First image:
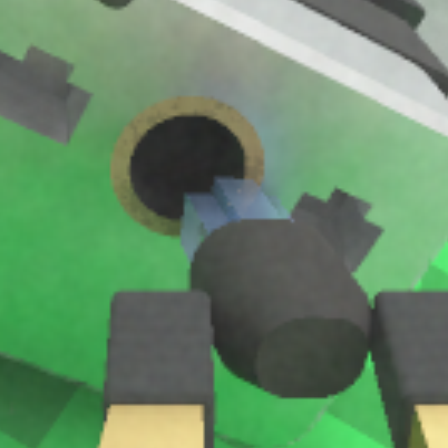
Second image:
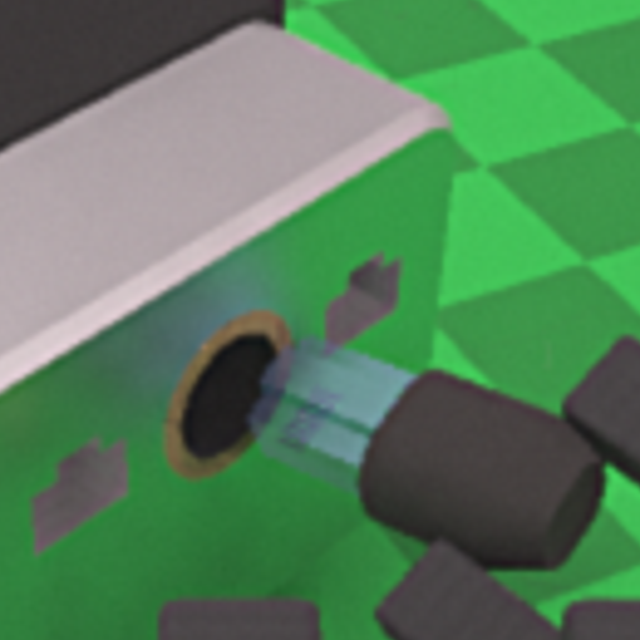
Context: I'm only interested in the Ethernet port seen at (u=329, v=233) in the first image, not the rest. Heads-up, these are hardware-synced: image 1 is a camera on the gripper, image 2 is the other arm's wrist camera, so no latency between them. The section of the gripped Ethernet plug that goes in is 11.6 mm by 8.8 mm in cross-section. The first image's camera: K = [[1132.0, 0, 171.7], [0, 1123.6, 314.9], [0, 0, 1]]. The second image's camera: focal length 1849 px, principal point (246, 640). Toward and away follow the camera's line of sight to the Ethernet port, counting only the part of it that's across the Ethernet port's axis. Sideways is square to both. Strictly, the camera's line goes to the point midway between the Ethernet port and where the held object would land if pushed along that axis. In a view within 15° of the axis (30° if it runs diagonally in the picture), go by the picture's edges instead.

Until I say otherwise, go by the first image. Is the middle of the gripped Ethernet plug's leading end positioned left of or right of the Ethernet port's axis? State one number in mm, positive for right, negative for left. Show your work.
Leading end at (227, 218), Ethernet port at (329, 233)
Gap along the axis ≈ 0.9 mm
Pushed straight in, it lands at (226, 215)
Its miss has a component of 90.9 px left
Scale that way ≈ 7.95 px/mm
Offset = 90.9 / 7.95 = 11.4 mm
Final answer: -11.4
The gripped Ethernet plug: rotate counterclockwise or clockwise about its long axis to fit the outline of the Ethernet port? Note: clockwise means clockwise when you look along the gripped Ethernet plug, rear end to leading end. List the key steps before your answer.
Across its leading end, its midline runs from (182, 217) to (271, 220)
Matched to the Ethernet port, that would run from (187, 202) to (266, 234)
So it's rolled about 21° counterclockwise
Final answer: Clockwise
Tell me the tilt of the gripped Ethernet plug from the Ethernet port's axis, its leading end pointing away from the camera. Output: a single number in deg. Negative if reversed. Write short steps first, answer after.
If it were straight, the gripped Ethernet plug would be seen about 28° from end-on
It's seen about 28° from end-on
Its rear end leans 28 - 28 = 0°
Final answer: 0
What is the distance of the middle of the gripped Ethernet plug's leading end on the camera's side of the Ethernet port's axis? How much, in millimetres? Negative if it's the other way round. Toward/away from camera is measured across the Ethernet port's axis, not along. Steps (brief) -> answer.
The first image: leading end at (227, 218), Ethernet port at (329, 233)
The second image: leading end at (284, 393), Ethernet port at (362, 307)
Let g be the gap along the axis, d the offset away from the first image's camera, and s the offset to the right in the first image
s ≈ -11.4 mm
In the first image it looks -6.8 mm out along the axis: 0.5 g + 0.86 d + 0.07 s = -6.8
In the second image it looks -2.8 mm out along the axis: 0.87 g + 0.49 d - 0.01 s = -2.8
Solving: g = 0.9 mm, d = -7.5 mm
Final answer: 7.5
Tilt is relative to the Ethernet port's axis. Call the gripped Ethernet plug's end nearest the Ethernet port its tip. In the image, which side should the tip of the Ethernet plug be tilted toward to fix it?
Right
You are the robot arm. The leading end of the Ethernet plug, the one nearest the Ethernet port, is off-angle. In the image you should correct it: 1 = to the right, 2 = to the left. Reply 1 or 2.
1
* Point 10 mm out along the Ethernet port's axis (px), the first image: (346, 271)
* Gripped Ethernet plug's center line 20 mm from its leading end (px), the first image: (271, 290)
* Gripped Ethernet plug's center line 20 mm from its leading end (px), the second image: (444, 460)
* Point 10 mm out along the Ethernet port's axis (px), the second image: (435, 347)
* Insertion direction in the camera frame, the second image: [-0.73, -0.51, 0.45]
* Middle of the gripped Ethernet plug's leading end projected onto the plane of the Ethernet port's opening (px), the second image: (277, 389)
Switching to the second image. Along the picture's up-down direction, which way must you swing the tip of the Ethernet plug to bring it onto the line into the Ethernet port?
Upward
